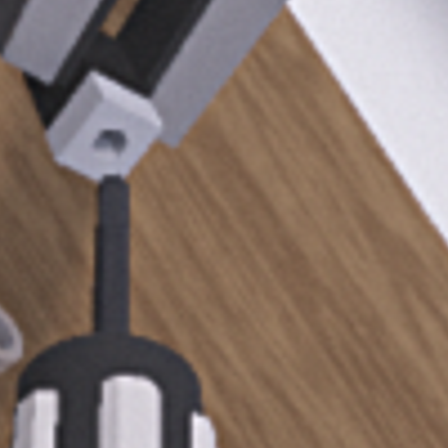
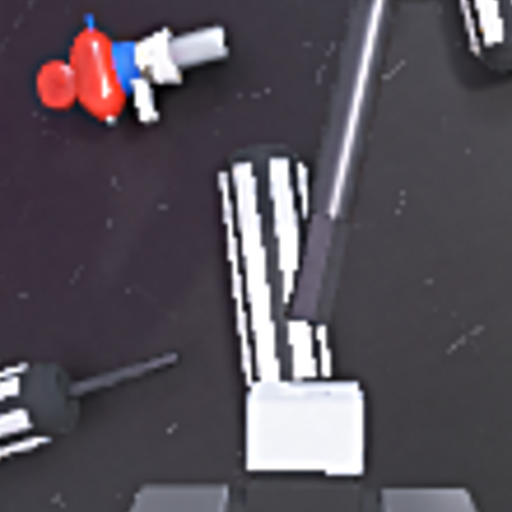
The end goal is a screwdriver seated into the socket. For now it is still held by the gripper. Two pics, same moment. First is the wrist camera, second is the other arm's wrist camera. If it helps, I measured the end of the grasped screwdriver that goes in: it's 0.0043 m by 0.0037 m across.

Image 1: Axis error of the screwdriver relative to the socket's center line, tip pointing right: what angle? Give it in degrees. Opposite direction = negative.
15
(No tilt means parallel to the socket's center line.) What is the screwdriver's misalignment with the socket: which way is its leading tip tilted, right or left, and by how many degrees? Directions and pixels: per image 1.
Right, 15 degrees
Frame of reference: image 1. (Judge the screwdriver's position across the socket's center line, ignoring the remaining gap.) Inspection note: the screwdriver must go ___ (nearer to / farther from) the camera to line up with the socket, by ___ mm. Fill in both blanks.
Nearer to, 1.2 mm
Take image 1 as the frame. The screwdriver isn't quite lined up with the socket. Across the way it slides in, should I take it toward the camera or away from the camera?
toward
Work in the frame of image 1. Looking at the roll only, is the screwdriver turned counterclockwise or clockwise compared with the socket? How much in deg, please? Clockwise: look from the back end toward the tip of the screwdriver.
Unclear from this view: probably between 2° clockwise and 30° counterclockwise. I'd look again from closer, or from another side.
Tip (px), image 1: (112, 184)
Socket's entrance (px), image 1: (109, 144)
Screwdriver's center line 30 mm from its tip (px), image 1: (109, 353)
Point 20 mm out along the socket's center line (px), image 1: (152, 238)
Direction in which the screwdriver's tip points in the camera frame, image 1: [0.02, -0.75, 0.67]
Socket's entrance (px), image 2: (305, 392)
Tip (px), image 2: (305, 323)
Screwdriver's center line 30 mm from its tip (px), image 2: (373, 10)
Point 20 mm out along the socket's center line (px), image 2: (308, 173)
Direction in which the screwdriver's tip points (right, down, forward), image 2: [-0.21, 0.98, -0.01]
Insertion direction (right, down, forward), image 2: [-0.01, 0.98, 0.18]
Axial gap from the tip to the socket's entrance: 6.2 mm
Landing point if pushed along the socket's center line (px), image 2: (304, 388)
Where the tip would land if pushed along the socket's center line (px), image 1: (100, 156)
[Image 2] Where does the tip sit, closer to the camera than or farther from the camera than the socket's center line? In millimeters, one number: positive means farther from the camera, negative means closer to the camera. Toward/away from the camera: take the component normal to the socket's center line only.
2.1
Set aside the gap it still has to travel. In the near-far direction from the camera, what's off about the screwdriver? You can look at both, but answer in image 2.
It's too far from the camera.
